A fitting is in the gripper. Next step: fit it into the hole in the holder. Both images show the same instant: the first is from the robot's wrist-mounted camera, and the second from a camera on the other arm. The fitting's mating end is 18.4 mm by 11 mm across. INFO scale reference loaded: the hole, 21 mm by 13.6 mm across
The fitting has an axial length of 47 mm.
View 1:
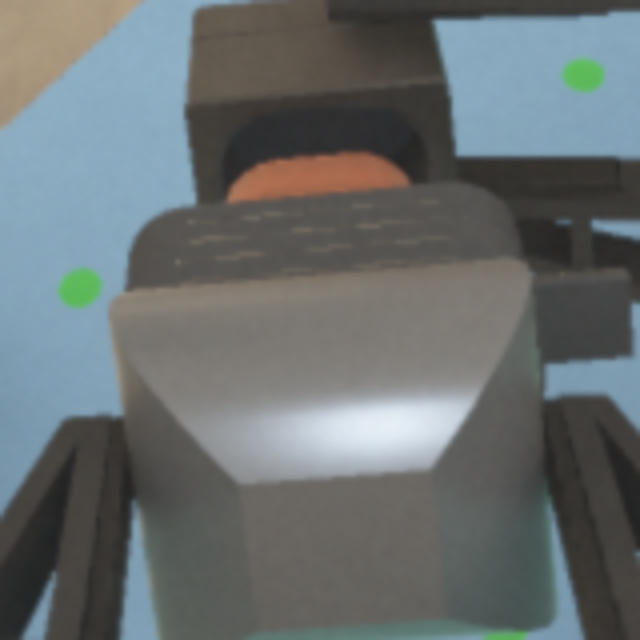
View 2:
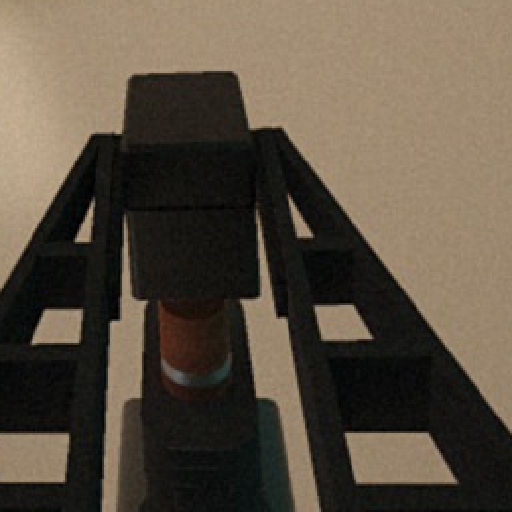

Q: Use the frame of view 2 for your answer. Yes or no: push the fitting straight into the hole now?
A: Yes. It's lined up and straight, so push it straight in.
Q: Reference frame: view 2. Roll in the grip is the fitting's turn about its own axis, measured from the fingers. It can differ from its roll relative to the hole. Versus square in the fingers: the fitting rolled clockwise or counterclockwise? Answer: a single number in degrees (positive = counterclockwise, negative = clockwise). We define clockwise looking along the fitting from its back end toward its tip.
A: 3
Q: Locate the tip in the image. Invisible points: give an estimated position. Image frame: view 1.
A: (320, 206)
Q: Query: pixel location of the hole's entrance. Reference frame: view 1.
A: (325, 176)
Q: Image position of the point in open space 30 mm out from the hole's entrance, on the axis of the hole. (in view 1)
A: (338, 359)
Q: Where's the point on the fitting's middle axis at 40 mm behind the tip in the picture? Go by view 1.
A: (339, 488)
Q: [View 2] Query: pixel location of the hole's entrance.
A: (193, 246)
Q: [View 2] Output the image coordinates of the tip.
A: (191, 282)
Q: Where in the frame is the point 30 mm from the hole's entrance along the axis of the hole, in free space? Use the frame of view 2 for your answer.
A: (204, 418)
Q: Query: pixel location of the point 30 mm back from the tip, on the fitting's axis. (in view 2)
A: (202, 452)
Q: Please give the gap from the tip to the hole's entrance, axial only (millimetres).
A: 6.6 mm
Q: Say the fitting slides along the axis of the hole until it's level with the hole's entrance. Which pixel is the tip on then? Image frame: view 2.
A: (189, 244)
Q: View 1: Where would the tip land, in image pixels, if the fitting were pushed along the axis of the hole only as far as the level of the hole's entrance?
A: (318, 171)
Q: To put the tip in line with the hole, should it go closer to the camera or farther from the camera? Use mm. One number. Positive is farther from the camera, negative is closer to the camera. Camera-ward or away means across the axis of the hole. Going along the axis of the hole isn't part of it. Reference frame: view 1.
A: 0.6
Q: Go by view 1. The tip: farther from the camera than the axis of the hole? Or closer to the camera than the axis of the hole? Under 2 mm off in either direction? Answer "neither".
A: neither
